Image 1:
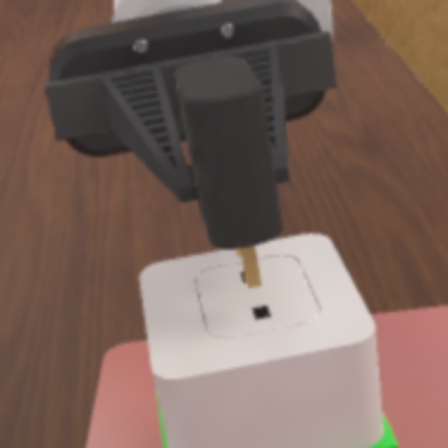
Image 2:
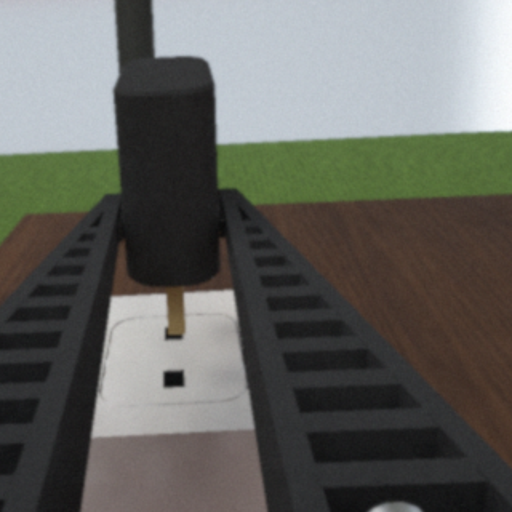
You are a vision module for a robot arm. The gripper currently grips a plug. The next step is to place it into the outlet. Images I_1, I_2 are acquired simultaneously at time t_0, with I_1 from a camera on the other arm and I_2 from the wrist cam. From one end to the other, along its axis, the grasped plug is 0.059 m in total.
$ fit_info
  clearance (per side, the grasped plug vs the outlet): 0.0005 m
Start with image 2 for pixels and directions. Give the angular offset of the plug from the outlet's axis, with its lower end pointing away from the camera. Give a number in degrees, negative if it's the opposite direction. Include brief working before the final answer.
If it were straight, the plug would be seen about 64° from end-on
It's seen about 60° from end-on
Its top leans 64 - 60 = 4° toward the camera, so its lower end points away from the camera
Final answer: 4
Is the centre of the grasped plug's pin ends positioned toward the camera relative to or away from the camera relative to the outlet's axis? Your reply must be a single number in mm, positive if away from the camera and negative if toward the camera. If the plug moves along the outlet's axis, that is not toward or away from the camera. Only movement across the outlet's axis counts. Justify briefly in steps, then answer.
Image 2: lower end at (176, 304), outlet at (173, 354)
Image 1: lower end at (247, 267), outlet at (255, 293)
Let g be the gap along the axis, d the offset away from image 2's camera, and s the offset to the right in image 2
s ≈ 1.6 mm
In image 2 it looks 12.0 mm out along the axis: 0.87 g + 0.5 d = 12.0
In image 1 it looks 8.1 mm out along the axis: 0.85 g - 0.52 d - 0.07 s = 8.1
Solving: g = 11.8 mm, d = 3.5 mm
Final answer: 3.5
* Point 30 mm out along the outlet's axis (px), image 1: (242, 207)
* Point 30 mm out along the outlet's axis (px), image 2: (166, 242)
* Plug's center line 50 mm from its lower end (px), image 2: (166, 110)
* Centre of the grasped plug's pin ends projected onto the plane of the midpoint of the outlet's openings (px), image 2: (179, 346)
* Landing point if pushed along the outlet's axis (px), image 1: (252, 300)
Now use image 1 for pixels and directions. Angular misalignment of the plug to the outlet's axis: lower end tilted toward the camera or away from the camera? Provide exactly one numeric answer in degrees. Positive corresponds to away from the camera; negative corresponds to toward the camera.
-4
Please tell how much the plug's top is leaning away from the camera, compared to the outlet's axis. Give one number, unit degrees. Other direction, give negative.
4
